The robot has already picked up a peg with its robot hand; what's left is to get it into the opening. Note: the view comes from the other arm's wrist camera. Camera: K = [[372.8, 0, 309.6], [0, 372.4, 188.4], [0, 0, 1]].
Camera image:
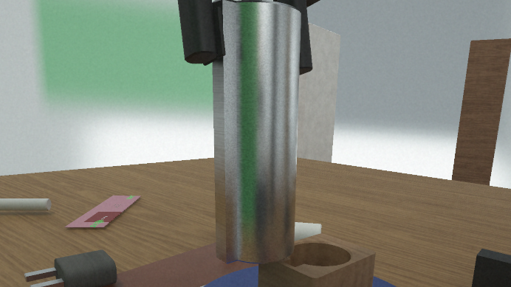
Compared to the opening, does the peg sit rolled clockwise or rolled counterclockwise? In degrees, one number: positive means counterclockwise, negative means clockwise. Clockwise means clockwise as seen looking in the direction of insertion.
-3

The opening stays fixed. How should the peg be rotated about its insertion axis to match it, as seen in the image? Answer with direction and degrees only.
counterclockwise 3 degrees

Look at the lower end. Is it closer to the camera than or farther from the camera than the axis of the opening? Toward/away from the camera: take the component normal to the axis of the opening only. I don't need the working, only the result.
Closer

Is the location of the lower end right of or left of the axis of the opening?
Left

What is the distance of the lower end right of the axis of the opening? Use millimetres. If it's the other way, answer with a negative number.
-33.2

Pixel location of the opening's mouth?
[318, 252]

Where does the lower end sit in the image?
[260, 250]

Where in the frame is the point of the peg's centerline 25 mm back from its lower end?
[260, 207]

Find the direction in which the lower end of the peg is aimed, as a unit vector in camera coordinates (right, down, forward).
[-0.04, 0.97, 0.23]

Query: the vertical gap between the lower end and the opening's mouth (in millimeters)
3.1

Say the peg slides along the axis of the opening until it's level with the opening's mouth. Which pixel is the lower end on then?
[260, 255]
